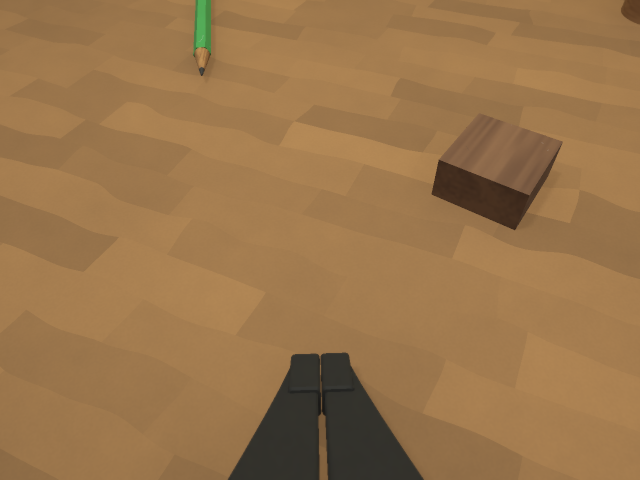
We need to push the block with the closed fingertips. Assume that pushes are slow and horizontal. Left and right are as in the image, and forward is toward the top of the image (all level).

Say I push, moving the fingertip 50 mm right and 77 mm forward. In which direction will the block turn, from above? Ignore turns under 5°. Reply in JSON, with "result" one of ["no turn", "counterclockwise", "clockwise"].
{"result": "clockwise"}

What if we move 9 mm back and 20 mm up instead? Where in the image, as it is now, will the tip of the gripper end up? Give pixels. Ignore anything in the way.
(319, 360)
